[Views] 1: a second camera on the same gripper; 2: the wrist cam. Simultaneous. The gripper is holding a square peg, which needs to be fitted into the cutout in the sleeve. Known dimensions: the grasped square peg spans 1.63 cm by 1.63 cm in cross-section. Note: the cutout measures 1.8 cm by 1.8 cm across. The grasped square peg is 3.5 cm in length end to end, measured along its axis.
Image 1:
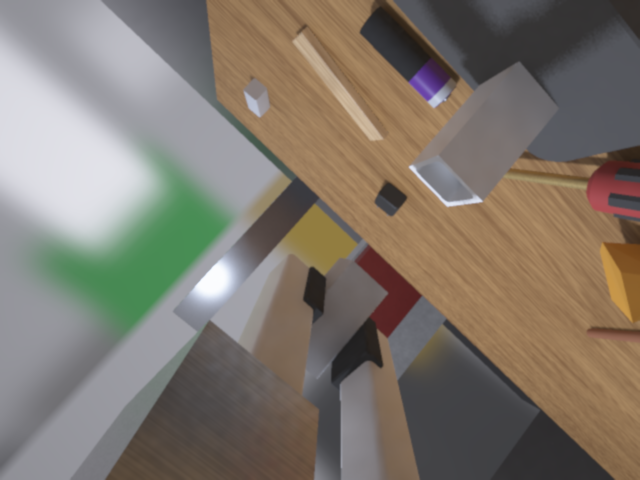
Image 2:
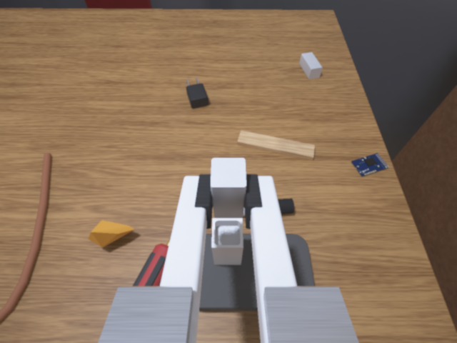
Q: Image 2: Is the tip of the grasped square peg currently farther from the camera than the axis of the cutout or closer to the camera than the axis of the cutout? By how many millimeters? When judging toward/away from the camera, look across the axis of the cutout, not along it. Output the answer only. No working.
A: 0.0 mm
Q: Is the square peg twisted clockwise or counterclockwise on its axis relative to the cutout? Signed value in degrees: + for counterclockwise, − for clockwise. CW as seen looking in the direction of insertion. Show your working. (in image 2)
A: Across its leading end, its midline runs from [214, 205] to [242, 205]
Matched to the cutout, that would run from [214, 205] to [242, 205]
So it's rolled about 0°
Answer: 0
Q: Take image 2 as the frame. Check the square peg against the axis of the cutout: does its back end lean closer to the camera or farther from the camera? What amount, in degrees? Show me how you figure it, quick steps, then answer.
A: If it were straight, the square peg would be seen about 26° from end-on
It's seen about 26° from end-on
Its back end leans 26 - 26 = 0°
Answer: 0°
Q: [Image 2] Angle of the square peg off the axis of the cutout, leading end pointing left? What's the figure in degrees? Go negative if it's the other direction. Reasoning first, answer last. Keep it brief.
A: Leading end at [228, 205]
30 mm back along its center line: [228, 177]
If it were straight, that would be at [228, 177]
The difference has a component of 0.1 px left
At about 2.08 px/mm, that's 0.1 / 2.08 = 0.0 mm
Its back end leans asin(0.0 / 30) = 0° that way
Answer: 0
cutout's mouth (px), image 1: [443, 183]
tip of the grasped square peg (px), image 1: [362, 274]
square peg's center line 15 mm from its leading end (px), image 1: [333, 309]
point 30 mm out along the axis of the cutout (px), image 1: [389, 246]
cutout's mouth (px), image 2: [227, 232]
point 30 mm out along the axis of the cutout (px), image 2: [227, 214]
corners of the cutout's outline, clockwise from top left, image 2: [215, 220], [239, 220], [240, 245], [214, 245]
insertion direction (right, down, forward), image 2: [0.00, 0.55, 0.84]
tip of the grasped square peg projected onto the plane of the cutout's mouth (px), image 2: [228, 232]
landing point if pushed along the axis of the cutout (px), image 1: [441, 181]
